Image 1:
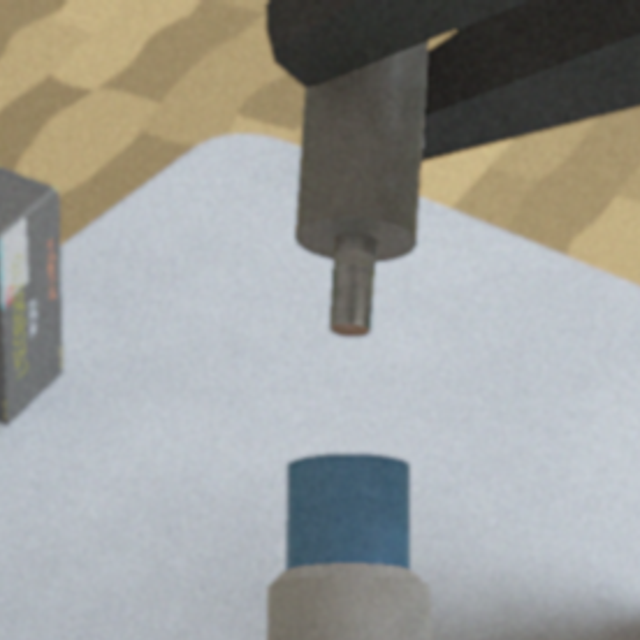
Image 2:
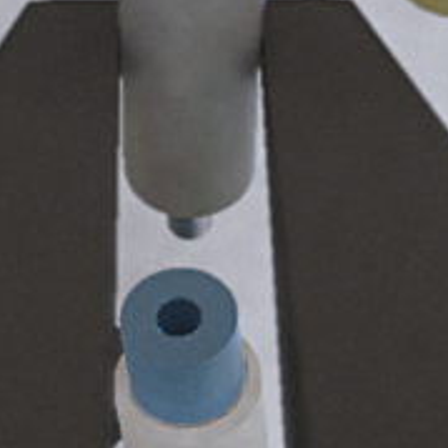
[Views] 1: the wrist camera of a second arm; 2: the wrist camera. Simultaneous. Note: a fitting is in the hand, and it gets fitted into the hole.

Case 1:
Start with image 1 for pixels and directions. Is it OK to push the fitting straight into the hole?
Not yet. Tilt the fitting's rear end 4° left and 3° closer to the camera, pivoting on its leading end. Shift the fitting 2.0 mm closer to the camera. Then guide it straight in.
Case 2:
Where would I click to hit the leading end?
[350, 330]
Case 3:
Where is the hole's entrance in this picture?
[348, 466]
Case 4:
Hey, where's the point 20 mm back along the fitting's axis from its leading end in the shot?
[364, 107]
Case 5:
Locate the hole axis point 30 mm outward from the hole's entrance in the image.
[347, 115]
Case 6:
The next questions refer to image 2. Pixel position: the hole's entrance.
[178, 316]
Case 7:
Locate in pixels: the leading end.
[189, 223]
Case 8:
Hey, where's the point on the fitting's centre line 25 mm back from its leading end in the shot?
[190, 23]
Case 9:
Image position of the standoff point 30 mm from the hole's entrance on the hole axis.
[147, 89]
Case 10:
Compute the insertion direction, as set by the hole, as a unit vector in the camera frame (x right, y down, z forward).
[0.09, 0.69, 0.72]
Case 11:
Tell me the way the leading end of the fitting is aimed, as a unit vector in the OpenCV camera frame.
[0.01, 0.67, 0.74]
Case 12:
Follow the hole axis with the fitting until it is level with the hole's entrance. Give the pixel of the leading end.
[199, 307]
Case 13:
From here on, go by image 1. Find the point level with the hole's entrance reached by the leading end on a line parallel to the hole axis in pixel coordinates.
[350, 471]
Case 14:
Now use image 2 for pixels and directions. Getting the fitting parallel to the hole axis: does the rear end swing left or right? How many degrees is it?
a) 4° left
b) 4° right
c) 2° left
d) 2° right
a
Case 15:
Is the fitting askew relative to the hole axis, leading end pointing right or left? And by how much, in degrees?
left, 4°
